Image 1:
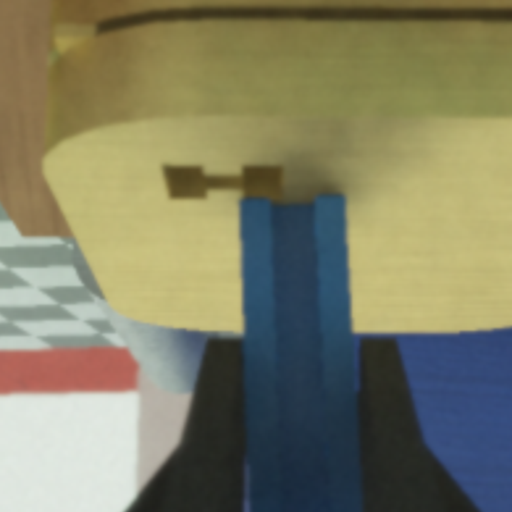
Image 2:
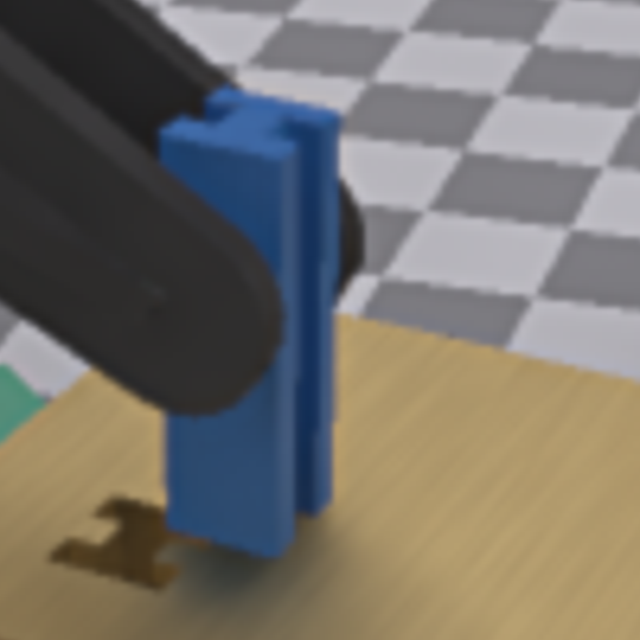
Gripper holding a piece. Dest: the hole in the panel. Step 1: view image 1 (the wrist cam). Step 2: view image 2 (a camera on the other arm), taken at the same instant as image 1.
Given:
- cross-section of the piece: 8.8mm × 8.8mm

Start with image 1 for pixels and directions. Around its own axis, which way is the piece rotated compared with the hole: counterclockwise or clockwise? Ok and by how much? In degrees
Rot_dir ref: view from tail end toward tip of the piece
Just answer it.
Counterclockwise, 1.1°
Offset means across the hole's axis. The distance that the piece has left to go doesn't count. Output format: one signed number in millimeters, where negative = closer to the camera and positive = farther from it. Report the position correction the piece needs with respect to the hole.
-5.9
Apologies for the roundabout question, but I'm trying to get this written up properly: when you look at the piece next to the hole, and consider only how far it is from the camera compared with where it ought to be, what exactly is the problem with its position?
It's too far from the camera
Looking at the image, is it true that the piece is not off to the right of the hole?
No
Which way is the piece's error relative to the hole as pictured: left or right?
Right
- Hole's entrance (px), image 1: [223, 183]
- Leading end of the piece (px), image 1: [292, 208]
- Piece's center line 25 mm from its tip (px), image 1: [305, 508]
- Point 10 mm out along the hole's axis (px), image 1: [222, 304]
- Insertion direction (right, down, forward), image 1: [0.00, -0.97, 0.25]
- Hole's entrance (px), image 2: [137, 541]
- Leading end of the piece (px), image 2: [249, 518]
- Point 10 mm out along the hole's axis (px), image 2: [129, 419]
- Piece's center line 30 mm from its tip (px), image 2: [251, 122]
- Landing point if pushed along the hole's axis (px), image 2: [249, 522]
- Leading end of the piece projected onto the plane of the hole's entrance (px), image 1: [292, 204]
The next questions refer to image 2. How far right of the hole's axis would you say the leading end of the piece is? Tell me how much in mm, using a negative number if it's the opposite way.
8.0
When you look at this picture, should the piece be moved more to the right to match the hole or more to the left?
left
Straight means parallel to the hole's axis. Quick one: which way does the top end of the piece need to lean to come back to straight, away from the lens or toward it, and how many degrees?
Toward the lens, 1.7°
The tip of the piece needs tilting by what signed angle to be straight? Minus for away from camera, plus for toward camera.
-1.7°
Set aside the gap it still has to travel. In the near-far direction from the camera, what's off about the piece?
It's too far from the camera.
